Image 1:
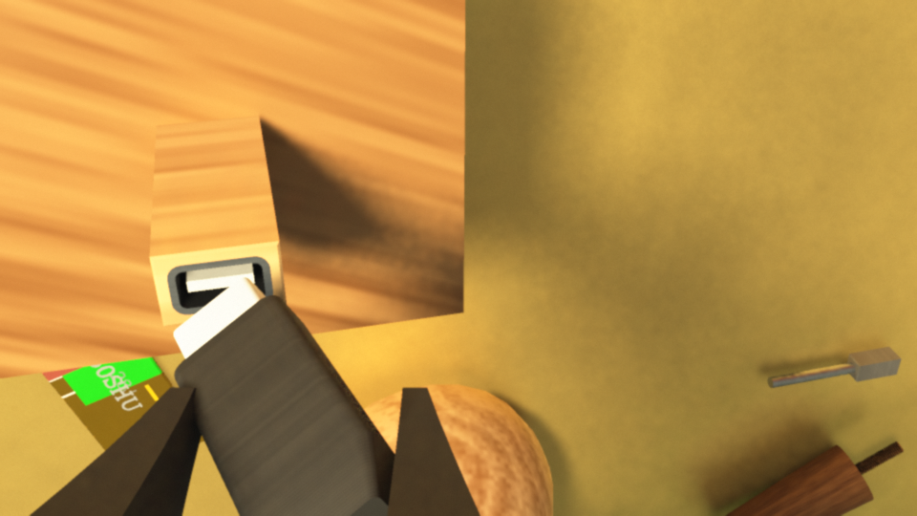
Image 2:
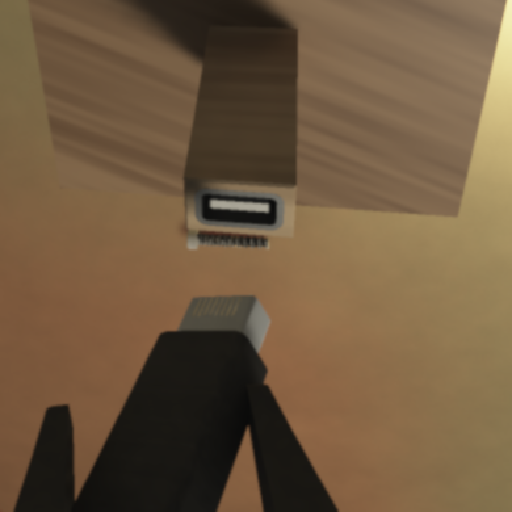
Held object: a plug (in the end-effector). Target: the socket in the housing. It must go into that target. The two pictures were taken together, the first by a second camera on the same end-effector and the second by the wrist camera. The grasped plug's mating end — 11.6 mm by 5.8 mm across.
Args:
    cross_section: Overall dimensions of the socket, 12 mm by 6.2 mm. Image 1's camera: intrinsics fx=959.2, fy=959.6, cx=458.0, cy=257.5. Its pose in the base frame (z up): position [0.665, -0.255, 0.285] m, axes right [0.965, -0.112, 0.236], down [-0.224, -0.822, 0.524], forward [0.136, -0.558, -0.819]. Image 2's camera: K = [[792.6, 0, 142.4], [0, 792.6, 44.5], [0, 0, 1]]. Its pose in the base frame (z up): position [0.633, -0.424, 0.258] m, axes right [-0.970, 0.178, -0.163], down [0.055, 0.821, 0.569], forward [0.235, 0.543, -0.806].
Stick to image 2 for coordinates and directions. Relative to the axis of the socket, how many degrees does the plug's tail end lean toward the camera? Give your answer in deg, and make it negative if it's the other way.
0
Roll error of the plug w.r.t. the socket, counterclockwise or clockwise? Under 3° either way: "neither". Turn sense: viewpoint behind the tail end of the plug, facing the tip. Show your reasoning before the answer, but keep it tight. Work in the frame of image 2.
Across its tip, its midline runs from (199, 309) to (264, 307)
Matched to the socket, that would run from (194, 296) to (268, 321)
So it's rolled about 28° counterclockwise
Final answer: Counterclockwise
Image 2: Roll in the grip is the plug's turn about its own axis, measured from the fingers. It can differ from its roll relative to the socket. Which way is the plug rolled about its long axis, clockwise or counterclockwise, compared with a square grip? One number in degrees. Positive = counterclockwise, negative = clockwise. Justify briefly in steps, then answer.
Across its tip, its midline runs from (199, 309) to (264, 307)
Square in the fingers, that would run from (194, 296) to (268, 321)
So it's rolled about 28° counterclockwise
Final answer: 28
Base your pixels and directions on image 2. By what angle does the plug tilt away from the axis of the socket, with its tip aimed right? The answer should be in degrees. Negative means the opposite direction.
15
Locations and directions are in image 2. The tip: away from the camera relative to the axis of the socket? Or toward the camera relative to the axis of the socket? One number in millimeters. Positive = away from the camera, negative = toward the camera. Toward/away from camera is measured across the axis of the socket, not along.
5.3
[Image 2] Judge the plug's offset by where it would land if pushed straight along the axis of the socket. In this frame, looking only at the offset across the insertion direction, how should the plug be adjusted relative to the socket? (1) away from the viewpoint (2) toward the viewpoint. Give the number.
2
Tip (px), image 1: (221, 316)
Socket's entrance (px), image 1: (221, 285)
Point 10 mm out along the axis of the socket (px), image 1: (223, 326)
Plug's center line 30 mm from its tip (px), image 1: (309, 468)
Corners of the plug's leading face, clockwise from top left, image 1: (170, 332), (244, 273), (269, 300), (197, 358)
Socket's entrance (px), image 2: (238, 209)
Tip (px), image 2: (230, 308)
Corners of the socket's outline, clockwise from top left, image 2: (201, 193), (277, 198), (276, 226), (202, 220)
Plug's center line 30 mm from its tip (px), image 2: (147, 501)
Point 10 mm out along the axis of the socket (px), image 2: (234, 258)
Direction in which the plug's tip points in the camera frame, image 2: [0.42, -0.53, 0.74]
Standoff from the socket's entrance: 15.0 mm
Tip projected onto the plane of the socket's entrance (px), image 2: (237, 232)
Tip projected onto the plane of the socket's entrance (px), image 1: (217, 254)
